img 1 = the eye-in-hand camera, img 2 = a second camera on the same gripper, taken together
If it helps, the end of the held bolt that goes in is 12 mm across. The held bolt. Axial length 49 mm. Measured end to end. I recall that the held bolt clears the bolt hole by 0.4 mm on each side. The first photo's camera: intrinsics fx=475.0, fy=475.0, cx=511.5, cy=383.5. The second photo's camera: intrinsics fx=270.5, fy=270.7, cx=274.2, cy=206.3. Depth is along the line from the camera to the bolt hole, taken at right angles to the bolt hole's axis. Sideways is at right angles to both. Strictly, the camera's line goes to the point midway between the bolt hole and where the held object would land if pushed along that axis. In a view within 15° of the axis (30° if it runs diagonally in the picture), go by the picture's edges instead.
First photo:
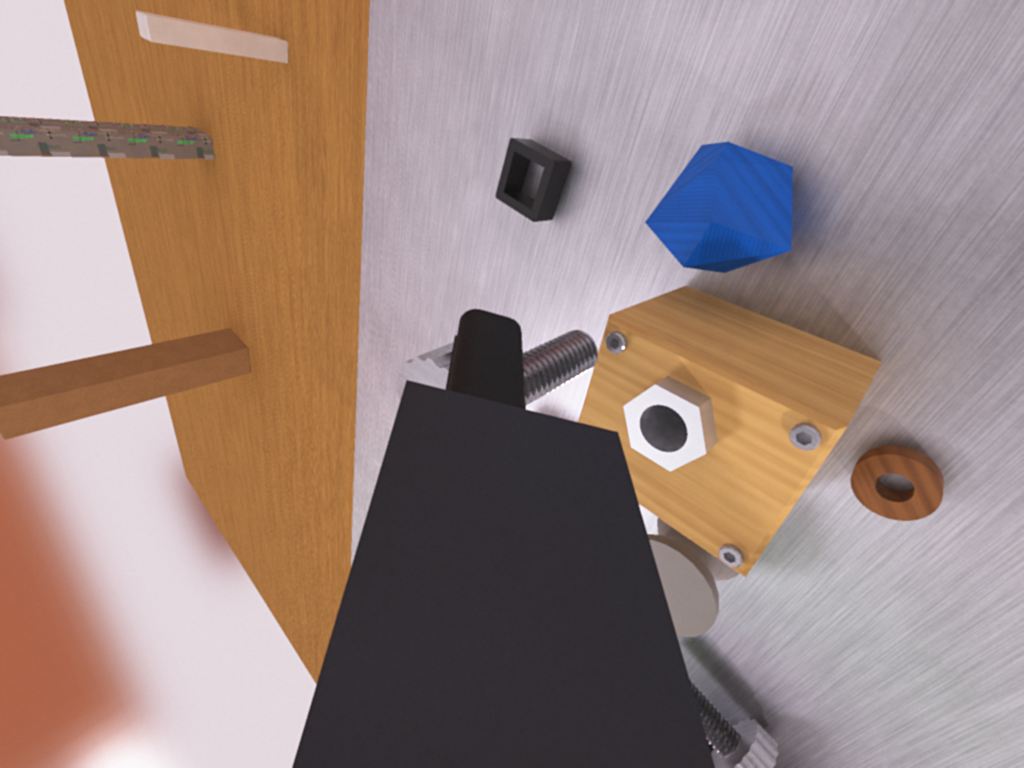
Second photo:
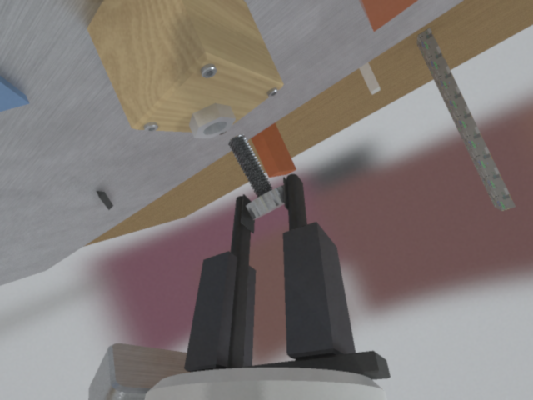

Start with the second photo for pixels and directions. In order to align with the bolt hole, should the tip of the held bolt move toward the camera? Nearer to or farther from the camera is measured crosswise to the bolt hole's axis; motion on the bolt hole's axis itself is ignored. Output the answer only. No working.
Yes
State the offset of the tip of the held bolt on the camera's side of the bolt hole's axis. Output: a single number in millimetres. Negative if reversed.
-28
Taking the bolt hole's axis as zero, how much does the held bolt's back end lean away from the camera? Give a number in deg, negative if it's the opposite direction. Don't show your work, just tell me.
-1.6
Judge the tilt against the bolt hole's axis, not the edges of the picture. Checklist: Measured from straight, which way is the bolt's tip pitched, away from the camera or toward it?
The tip is pitched 1.6° away from the camera.
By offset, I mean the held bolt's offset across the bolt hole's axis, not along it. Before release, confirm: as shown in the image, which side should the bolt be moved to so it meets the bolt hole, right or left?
Left
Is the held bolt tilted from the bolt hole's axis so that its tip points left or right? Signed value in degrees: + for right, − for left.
-3.7
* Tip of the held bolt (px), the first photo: (581, 349)
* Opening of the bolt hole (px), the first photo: (662, 428)
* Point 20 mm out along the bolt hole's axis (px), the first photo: (621, 461)
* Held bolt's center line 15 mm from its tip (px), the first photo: (545, 368)
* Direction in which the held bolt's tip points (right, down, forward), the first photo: [0.69, -0.35, 0.63]
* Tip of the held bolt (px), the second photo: (236, 139)
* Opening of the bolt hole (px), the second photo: (215, 128)
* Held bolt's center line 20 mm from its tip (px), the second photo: (251, 167)
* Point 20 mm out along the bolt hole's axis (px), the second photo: (231, 163)
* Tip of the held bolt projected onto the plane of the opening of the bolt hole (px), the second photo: (235, 138)
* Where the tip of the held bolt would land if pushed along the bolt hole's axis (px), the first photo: (582, 349)
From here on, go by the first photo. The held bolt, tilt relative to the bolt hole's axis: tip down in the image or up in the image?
Up
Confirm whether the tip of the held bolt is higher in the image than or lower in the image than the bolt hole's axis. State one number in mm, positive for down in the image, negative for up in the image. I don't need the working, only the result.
-28
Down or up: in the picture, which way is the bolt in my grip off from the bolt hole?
up
